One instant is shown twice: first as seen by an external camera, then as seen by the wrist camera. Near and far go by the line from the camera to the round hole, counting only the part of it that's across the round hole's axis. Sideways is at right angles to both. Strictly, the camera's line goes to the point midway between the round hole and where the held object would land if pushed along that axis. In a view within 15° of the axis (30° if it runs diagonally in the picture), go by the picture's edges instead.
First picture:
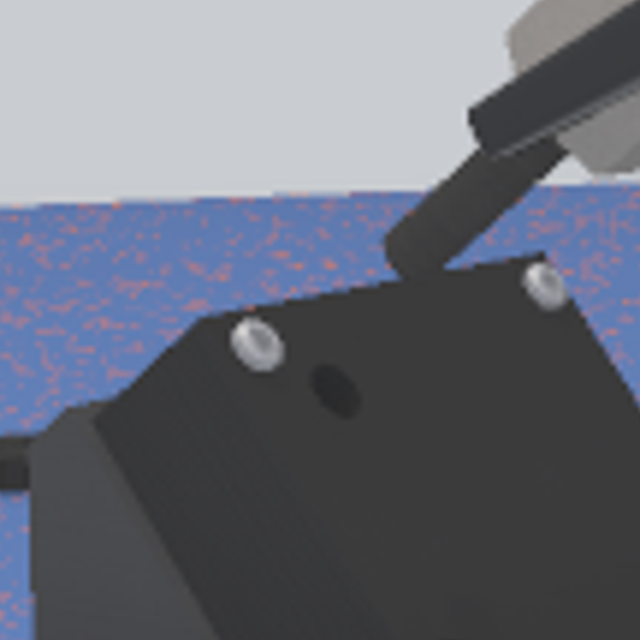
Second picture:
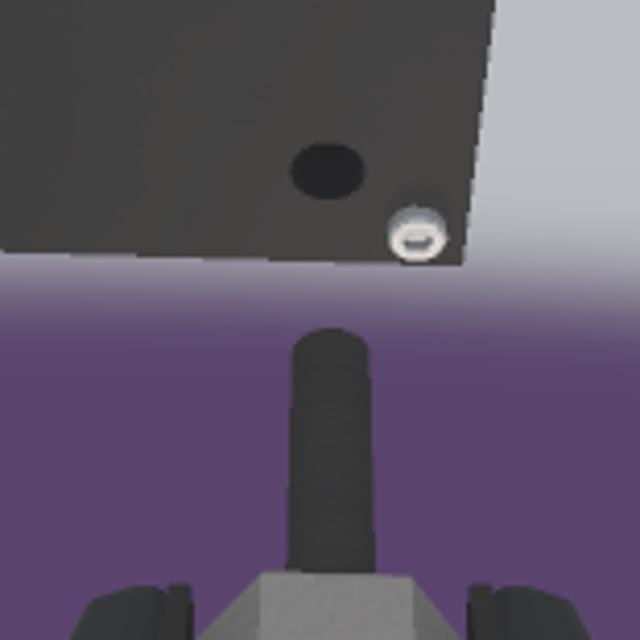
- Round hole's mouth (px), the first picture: [336, 390]
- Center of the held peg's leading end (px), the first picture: [401, 262]
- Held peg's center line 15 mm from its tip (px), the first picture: [482, 189]
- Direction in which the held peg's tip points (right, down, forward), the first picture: [-0.66, 0.57, 0.50]
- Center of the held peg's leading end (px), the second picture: [330, 346]
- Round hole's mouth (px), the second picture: [327, 171]
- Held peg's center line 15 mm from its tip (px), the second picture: [330, 473]
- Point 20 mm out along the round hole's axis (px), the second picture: [327, 313]
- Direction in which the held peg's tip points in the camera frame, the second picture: [0.00, -0.56, 0.83]
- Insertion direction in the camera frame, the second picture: [0.00, -0.56, 0.83]
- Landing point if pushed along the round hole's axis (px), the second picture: [330, 216]
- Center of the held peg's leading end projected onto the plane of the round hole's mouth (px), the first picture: [307, 348]
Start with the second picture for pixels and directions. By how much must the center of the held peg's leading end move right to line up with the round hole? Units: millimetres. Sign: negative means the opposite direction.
-0.3
